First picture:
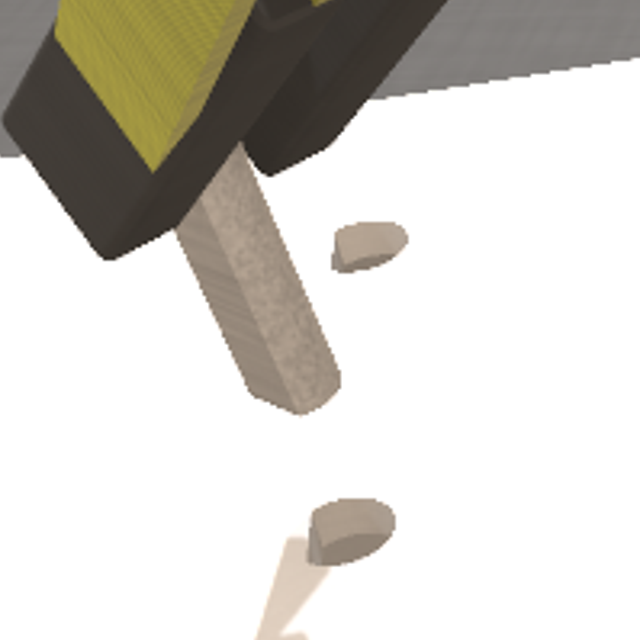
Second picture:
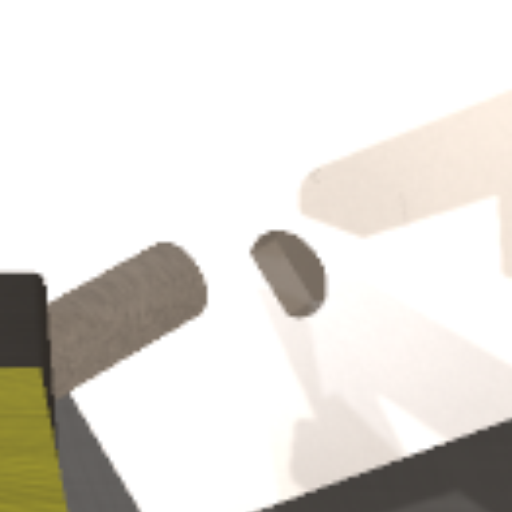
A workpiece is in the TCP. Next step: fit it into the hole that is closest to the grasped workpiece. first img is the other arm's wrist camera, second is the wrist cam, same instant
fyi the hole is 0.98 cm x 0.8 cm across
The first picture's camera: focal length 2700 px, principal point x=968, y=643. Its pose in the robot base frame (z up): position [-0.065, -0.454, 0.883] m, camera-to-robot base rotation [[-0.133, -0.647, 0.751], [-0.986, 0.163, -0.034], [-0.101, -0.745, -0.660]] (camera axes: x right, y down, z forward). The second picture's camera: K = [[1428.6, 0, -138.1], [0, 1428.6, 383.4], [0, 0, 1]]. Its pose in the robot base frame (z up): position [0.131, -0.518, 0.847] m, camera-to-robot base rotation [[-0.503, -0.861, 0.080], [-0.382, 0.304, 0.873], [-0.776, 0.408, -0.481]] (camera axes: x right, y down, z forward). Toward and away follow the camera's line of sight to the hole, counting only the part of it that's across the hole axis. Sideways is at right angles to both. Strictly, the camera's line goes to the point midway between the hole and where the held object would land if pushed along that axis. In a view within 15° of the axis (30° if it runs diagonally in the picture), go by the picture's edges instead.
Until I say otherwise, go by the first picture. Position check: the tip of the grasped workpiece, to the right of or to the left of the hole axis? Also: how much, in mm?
left, 0.1 mm

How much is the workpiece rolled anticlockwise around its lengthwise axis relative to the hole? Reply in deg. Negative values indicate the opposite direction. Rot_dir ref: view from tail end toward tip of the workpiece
43

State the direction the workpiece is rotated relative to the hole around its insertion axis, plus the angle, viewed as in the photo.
counterclockwise, 43°

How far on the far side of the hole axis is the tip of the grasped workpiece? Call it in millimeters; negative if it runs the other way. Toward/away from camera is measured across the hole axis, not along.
5.3

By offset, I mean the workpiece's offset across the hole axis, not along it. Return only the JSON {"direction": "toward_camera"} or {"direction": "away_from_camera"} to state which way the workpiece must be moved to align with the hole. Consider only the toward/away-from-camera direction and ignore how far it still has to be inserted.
{"direction": "toward_camera"}

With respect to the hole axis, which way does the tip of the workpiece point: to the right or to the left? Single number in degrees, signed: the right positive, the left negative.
5
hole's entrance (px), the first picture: x=342, y=530
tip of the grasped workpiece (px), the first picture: x=295, y=390
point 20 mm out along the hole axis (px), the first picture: x=282, y=348
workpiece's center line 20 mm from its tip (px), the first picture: x=210, y=201
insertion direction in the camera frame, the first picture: [0.10, 0.74, 0.66]
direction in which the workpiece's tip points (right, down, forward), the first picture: [0.19, 0.72, 0.66]
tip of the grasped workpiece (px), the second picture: x=176, y=280
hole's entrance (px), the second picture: x=287, y=274
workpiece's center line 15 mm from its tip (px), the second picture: x=64, y=344
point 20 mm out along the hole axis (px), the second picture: x=156, y=350
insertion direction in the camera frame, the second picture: [0.78, -0.41, 0.48]
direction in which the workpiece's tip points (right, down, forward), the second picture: [0.81, -0.44, 0.40]
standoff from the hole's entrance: 12.2 mm
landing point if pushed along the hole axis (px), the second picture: x=253, y=237
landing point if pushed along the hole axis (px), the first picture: x=331, y=498

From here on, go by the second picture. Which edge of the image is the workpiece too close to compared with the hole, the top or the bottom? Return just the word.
top
